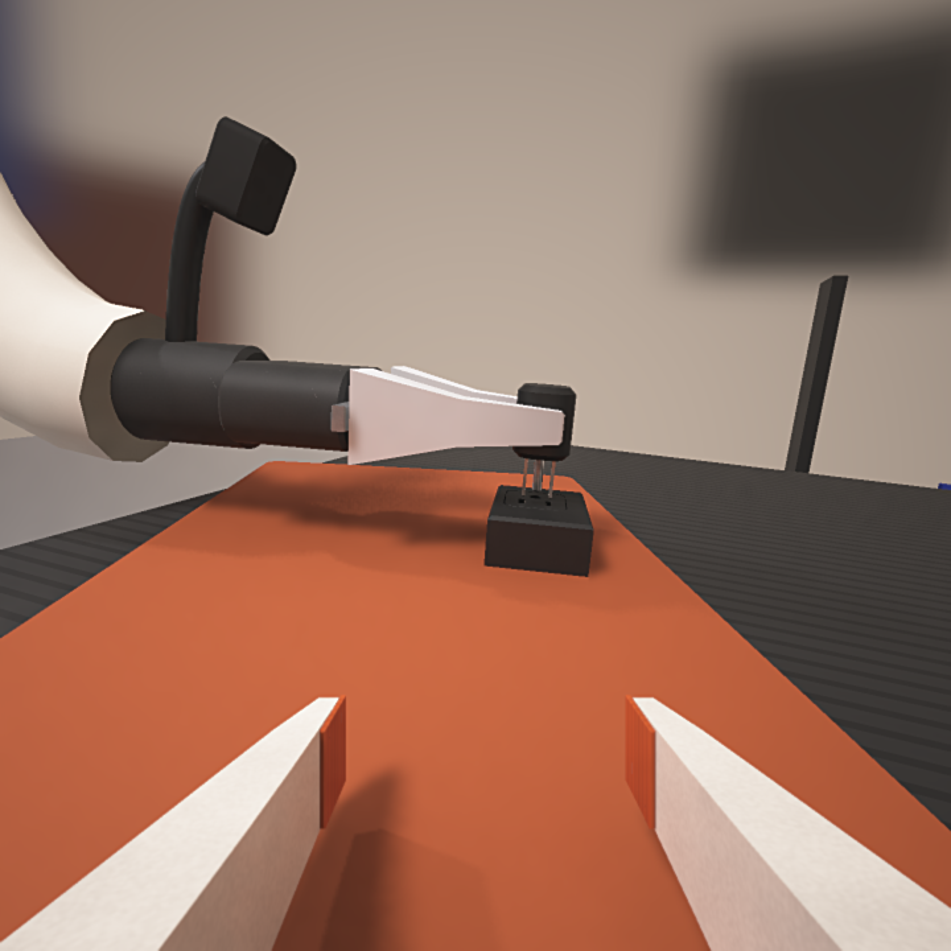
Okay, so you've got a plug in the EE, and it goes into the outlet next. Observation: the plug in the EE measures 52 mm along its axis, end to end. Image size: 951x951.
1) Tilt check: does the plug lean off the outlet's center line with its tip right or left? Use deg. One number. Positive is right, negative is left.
0
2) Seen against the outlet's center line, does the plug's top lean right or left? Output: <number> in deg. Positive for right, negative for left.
0
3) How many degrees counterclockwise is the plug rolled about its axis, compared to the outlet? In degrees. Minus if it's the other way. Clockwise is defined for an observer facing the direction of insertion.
0
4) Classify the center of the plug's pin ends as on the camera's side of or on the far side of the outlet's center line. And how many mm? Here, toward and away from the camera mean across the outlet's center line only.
Hard to tell from this view: somewhere between 6 mm to the camera's side and 5 mm to the far side. I'd look again from closer, or from another side.
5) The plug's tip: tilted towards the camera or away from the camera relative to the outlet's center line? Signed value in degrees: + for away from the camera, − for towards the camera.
0
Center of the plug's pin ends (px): (536, 493)
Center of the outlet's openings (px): (535, 499)
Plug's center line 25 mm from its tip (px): (541, 442)
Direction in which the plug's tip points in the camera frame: [-0.07, 0.97, 0.21]
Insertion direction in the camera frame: [-0.07, 0.97, 0.21]
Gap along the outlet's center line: 3 mm
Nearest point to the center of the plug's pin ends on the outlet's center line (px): (535, 493)
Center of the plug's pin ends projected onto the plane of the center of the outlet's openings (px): (536, 499)
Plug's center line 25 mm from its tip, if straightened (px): (541, 442)
